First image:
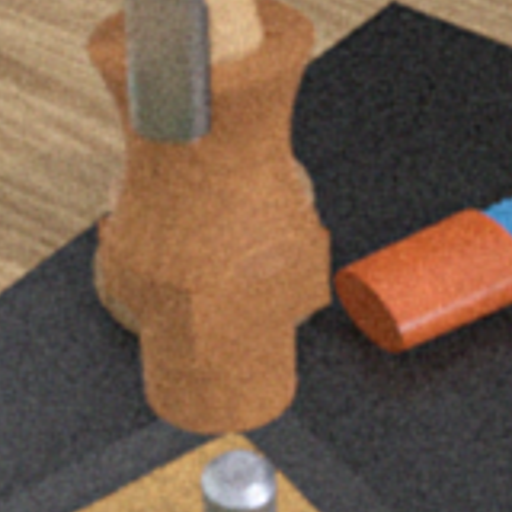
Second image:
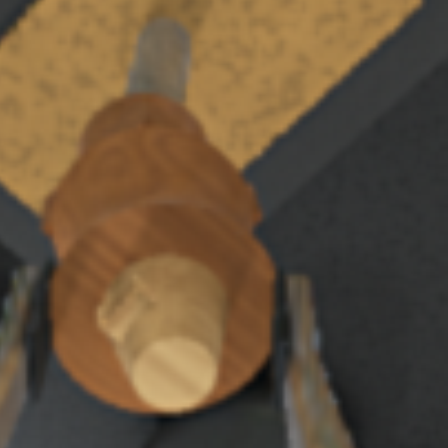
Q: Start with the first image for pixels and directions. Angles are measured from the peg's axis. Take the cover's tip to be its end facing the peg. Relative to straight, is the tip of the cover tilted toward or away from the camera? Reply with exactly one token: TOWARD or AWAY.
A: TOWARD
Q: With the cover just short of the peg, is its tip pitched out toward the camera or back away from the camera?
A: Out toward the camera
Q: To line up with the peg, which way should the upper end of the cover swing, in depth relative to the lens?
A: Toward the lens
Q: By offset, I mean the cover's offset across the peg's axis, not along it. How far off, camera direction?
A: 1.1 mm too far from the camera.
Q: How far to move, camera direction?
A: 1.1 mm toward the camera.
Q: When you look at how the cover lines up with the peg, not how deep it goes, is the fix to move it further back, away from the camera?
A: No
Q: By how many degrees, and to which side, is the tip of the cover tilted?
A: 2° to the right
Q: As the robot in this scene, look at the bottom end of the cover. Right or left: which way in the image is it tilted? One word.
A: right
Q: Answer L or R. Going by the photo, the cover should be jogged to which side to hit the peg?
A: R
